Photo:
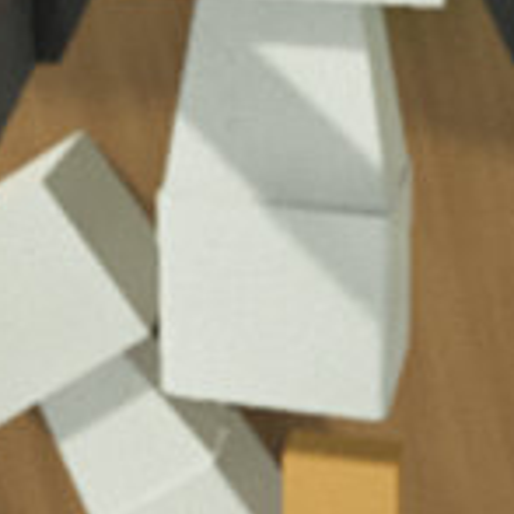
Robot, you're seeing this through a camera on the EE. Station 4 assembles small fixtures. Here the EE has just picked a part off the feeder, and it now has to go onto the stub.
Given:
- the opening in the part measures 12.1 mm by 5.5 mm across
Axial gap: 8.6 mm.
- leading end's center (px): (288, 366)
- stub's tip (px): (343, 449)
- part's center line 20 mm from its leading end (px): (288, 182)
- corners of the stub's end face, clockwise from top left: (291, 430), (402, 440), (397, 468), (283, 457)
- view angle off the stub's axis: 58°
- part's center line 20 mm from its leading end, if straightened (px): (288, 181)
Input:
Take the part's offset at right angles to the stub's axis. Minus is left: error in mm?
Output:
-5.6 mm
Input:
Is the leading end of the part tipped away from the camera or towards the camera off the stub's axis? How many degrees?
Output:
0°
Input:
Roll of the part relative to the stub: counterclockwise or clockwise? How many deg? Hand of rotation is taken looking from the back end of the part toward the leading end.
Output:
3° clockwise
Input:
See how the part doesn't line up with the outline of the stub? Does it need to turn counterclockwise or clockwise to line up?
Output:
counterclockwise
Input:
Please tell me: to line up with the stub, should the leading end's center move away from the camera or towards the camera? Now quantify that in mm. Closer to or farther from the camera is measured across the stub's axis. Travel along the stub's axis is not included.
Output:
0.8 mm towards
